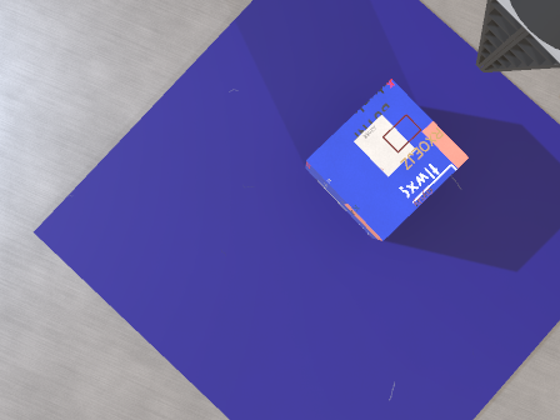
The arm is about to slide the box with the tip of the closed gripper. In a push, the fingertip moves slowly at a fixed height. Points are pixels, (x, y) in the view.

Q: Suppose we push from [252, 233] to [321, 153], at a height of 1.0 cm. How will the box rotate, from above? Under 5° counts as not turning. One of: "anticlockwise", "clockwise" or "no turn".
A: clockwise
